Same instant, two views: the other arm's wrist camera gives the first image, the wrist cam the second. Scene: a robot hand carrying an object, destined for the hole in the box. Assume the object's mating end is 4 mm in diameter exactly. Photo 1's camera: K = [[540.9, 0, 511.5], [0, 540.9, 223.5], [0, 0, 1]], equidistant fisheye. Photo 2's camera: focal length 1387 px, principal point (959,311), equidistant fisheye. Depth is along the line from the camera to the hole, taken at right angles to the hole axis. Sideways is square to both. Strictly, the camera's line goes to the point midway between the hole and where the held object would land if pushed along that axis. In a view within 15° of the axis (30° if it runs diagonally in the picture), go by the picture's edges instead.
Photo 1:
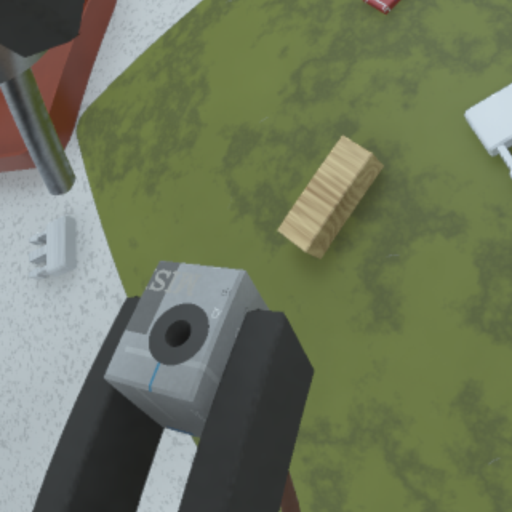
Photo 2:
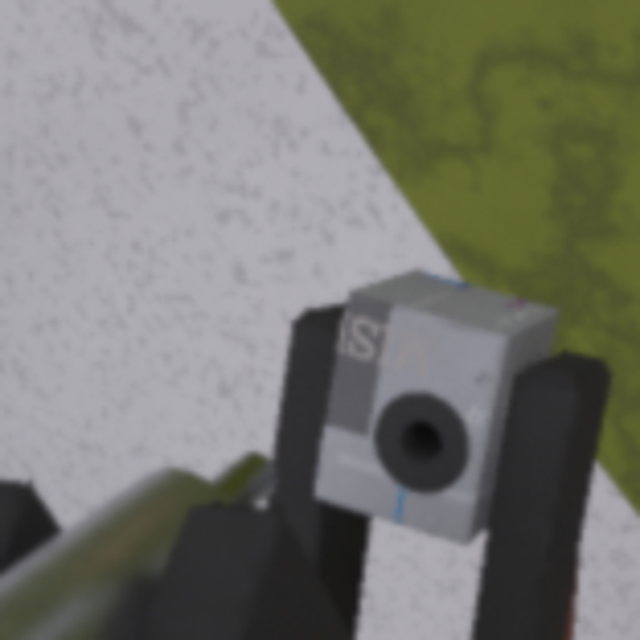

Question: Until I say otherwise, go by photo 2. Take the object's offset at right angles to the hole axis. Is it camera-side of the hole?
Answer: No.
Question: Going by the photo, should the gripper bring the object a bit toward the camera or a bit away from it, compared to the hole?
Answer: A bit toward the camera, 2.1 mm.
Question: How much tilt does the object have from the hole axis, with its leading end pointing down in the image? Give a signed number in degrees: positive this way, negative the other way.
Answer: -4.8
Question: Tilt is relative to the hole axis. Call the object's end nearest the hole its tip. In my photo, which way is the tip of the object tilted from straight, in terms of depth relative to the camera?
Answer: Away from the camera
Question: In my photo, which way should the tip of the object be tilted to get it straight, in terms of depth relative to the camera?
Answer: Toward the camera
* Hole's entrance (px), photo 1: (178,333)
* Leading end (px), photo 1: (63,187)
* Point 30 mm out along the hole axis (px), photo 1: (66,184)
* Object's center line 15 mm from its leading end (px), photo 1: (18,83)
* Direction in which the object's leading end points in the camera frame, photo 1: [-0.15, 0.68, 0.72]
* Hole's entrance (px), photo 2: (421,443)
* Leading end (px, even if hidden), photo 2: (257,472)
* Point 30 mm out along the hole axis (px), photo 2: (291,528)
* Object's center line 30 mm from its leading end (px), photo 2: (114,596)
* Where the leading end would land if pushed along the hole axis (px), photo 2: (379,405)
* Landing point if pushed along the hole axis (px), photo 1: (158,315)
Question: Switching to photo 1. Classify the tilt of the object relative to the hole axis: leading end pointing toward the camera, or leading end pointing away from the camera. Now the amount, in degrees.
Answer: Away, 6.8°
